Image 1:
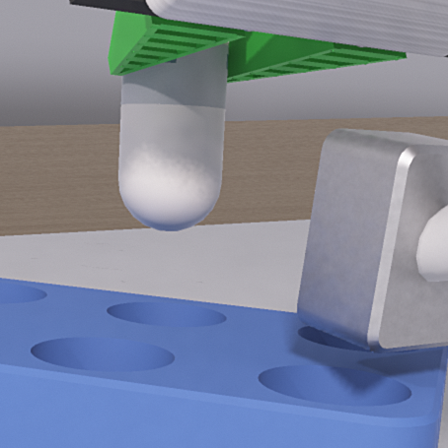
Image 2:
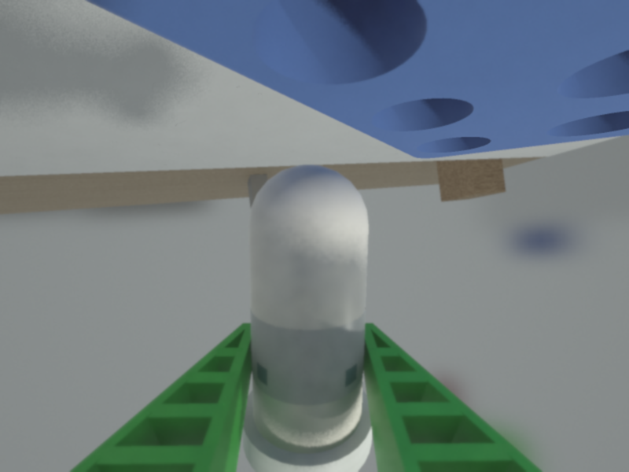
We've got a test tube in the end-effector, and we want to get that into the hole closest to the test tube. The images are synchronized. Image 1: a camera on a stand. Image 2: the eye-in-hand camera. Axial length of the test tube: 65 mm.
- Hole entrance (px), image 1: (166, 313)
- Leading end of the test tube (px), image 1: (167, 230)
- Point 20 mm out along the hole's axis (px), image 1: (171, 236)
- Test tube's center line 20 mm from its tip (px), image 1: (171, 153)
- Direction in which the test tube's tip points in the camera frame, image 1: [-0.04, 0.99, 0.12]
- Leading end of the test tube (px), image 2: (309, 166)
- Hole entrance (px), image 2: (337, 46)
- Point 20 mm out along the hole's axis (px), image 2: (337, 157)
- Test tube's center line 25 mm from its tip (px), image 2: (308, 275)
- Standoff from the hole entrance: 20.1 mm
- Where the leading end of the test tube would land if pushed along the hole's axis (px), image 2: (308, 71)
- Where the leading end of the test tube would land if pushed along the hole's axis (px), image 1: (162, 305)
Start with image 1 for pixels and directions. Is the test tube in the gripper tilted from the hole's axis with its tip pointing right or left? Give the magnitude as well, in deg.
Right, 1.3°
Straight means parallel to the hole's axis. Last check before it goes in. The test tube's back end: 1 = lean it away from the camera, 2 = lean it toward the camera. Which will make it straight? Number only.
2
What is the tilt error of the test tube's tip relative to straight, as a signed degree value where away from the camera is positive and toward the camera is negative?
-3.5°
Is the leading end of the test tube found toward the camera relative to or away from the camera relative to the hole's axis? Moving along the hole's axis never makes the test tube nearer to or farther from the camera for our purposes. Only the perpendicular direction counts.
Away
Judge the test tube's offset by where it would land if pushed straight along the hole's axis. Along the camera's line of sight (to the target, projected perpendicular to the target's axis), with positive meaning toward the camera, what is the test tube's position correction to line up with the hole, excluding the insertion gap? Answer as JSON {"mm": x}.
{"mm": 10.6}
